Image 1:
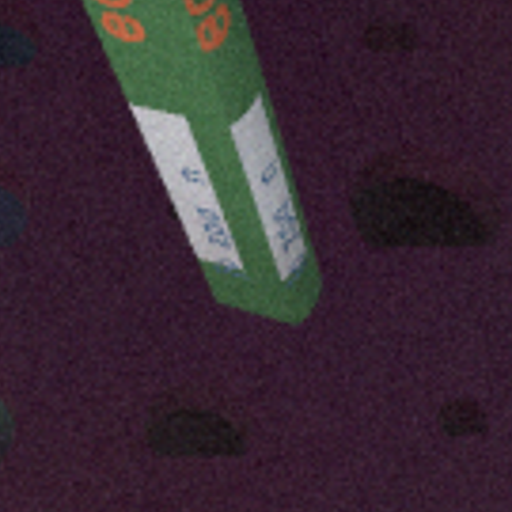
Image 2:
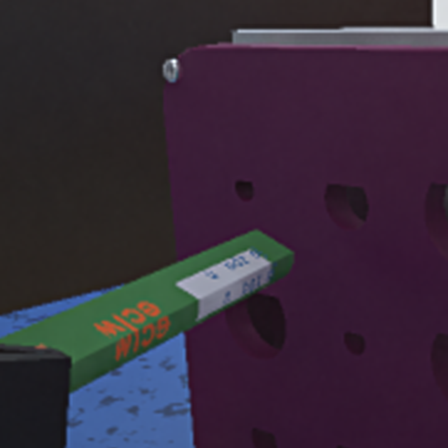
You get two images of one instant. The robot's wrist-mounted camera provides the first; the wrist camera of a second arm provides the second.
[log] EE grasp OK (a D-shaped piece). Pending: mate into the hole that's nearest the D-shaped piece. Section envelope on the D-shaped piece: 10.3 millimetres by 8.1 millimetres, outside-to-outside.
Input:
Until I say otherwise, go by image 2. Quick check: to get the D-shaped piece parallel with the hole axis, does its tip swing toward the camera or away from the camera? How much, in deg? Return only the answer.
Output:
Toward, 17°

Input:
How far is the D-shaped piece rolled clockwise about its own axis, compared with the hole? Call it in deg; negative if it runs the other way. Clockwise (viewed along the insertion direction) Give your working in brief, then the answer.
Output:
Across its tip, its midline runs from [251, 241] to [290, 265]
Matched to the hole, that would run from [249, 251] to [292, 254]
So it's rolled about 27° clockwise
=> 27

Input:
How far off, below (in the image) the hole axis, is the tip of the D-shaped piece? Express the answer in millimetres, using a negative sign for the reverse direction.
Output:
4.5

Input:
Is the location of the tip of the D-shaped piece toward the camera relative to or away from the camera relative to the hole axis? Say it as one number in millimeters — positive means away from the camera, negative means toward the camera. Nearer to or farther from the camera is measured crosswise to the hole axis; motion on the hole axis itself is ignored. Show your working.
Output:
Image 2: tip at [270, 253], hole at [346, 202]
Image 1: tip at [269, 290], hole at [198, 426]
Let g be the gap along the axis, d the offset away from image 2's camera, and s the offset downward in image 2
s ≈ 4.5 mm
In image 2 it looks 16.4 mm out along the axis: 0.68 g + 0.73 d - 0.01 s = 16.4
In image 1 it looks 4.3 mm across the axis (right is positive): 0.85 d - 0.52 s = 4.3
Solving: g = 15.8 mm, d = 7.8 mm
=> 7.8
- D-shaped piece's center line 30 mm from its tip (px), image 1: [202, 105]
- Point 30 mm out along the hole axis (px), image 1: [228, 267]
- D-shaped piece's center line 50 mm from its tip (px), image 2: [99, 335]
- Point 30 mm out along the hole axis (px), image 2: [232, 240]
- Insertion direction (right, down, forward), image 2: [0.58, -0.16, 0.80]
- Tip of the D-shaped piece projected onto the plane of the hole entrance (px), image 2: [326, 233]
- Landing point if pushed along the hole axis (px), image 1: [250, 369]
